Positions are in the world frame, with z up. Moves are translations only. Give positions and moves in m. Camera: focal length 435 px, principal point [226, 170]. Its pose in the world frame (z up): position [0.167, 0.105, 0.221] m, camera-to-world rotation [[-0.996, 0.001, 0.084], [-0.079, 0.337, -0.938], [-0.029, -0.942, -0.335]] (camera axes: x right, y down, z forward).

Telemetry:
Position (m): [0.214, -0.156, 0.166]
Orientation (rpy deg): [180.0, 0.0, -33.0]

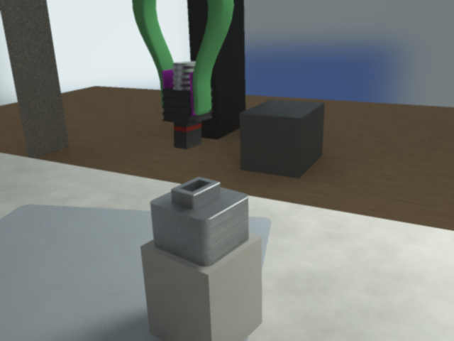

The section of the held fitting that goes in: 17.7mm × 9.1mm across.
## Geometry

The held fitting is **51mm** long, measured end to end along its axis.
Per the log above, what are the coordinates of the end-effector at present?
[0.214, -0.156, 0.166]
